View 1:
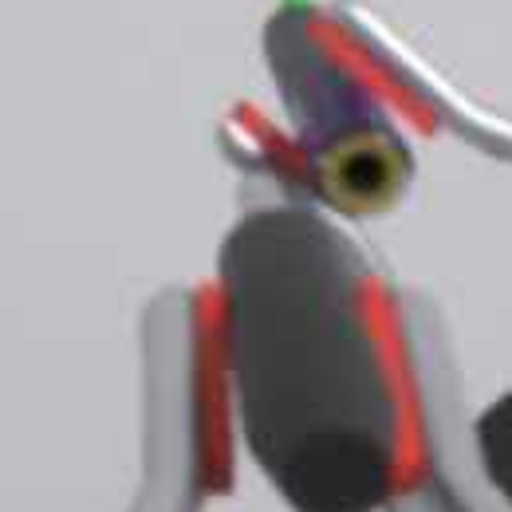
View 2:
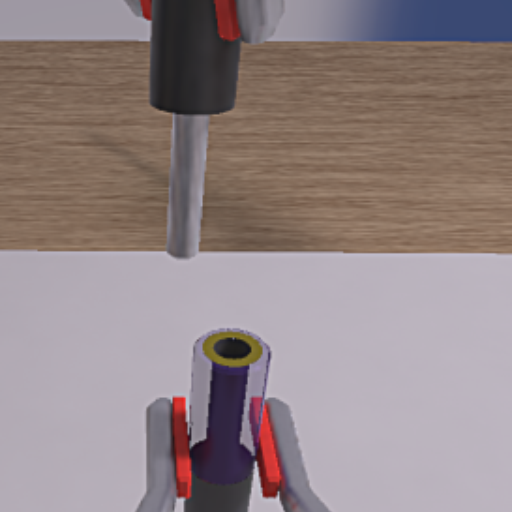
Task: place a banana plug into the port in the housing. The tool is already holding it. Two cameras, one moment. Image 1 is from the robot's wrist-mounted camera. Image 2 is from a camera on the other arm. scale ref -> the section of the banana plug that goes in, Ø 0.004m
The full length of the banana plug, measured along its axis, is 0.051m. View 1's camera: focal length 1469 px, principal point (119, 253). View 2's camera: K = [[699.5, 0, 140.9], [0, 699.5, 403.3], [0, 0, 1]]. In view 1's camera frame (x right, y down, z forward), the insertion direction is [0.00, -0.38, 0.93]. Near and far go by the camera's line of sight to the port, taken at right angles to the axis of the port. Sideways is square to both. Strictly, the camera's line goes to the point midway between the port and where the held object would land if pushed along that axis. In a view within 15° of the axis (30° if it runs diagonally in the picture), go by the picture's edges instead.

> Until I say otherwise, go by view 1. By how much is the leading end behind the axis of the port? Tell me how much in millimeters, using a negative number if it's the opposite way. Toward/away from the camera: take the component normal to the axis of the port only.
-4.8
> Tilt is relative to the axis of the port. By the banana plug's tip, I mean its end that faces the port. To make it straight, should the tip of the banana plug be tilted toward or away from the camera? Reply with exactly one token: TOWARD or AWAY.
TOWARD
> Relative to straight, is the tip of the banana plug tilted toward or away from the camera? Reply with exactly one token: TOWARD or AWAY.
AWAY
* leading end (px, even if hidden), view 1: (257, 193)
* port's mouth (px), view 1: (363, 173)
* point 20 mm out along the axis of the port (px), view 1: (402, 256)
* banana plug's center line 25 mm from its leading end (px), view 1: (287, 301)
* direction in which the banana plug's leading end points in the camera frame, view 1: [0.00, -0.34, 0.94]
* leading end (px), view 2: (182, 254)
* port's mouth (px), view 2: (232, 348)
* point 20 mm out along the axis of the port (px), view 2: (248, 191)
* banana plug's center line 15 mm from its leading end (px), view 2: (190, 131)
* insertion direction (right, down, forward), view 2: [0.00, 0.76, 0.64]
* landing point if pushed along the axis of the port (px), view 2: (179, 310)
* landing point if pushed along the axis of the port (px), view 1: (249, 163)
